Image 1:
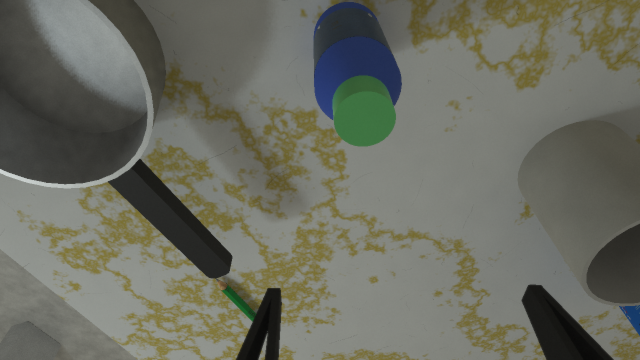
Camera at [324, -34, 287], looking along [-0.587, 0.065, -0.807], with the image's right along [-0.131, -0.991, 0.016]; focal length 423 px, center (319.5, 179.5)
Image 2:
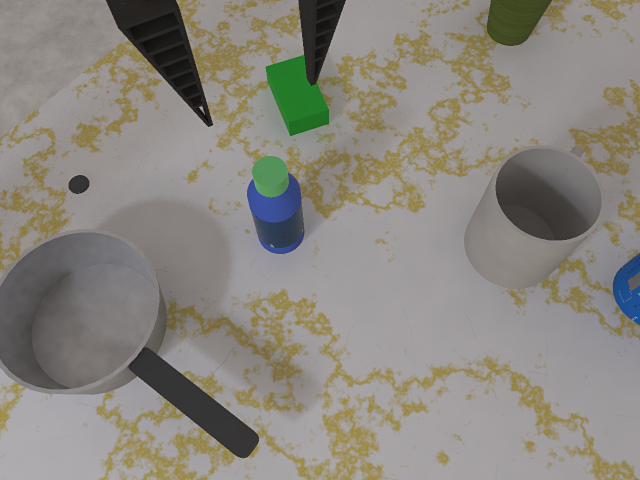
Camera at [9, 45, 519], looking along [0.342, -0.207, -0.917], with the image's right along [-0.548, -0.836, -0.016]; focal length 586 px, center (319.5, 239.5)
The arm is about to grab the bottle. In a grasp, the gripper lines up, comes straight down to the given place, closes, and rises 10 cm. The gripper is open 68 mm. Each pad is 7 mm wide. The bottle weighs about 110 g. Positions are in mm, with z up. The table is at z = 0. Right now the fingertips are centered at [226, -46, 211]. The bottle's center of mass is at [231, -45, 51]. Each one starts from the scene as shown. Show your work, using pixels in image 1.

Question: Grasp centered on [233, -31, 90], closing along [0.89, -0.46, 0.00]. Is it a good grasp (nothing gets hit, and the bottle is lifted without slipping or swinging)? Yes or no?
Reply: Open fingertips: [308, 147] and [356, 27]
Their height above the table: 90 mm
Way in: clear.
The fingers overlap it by 27 mm from their tips.
They meet a corner or a slope.
That's too steep for friction to hold.
Answer: No

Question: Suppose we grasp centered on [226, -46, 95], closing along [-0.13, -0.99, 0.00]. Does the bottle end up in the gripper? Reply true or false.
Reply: Open fingertips: [294, 107] and [430, 106]
Their height above the table: 95 mm
Way in: clear.
The fingers overlap it by 23 mm from their tips.
Width at the pads: 30 mm
Once gripped, the pads press on it about 30° from head-on.
Weight: about 110 g
Center of mass: [353, 65], 5 mm horizontally from the middle of where it's gripped
The pads can hold that.
Answer: true

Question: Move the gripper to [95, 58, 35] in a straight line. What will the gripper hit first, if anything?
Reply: Path of the gripper's tip: [403, 294] to [238, 234]
Height above the table: 211 mm to 35 mm
After 217 mm, a finger hits the pan at [200, 240].
Answer: The pan

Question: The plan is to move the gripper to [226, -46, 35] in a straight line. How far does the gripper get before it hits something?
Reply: Path of the gripper's tip: [403, 294] to [353, 62]
Height above the table: 211 mm to 35 mm
Nothing is in the way.
Answer: All the way

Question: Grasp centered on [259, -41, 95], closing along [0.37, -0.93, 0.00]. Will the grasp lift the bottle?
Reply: Open fingertips: [282, 77] and [415, 4]
Their height above the table: 95 mm
Way in: clear.
Between the pads: nothing. They close 9 mm to the side of it.
Answer: No

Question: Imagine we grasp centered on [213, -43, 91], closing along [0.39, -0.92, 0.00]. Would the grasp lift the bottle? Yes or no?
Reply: Open fingertips: [303, 153] and [418, 94]
Their height above the table: 91 mm
Way in: clear.
The fingers overlap it by 27 mm from their tips.
They only catch its edge, so the first finger pushes it aside.
Answer: No

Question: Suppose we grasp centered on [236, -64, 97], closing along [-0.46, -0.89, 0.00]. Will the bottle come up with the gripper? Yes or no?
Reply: Open fingertips: [332, 63] and [460, 107]
Their height above the table: 97 mm
Way in: clear.
The fingers overlap it by 20 mm from their tips.
They meet a corner or a slope.
That's too steep for friction to hold.
Answer: No

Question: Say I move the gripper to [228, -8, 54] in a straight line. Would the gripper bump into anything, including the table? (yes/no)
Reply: Path of the gripper's tip: [403, 294] to [290, 80]
Height above the table: 211 mm to 54 mm
After 97 mm, a finger hits the bottle at [393, 125].
Answer: yes
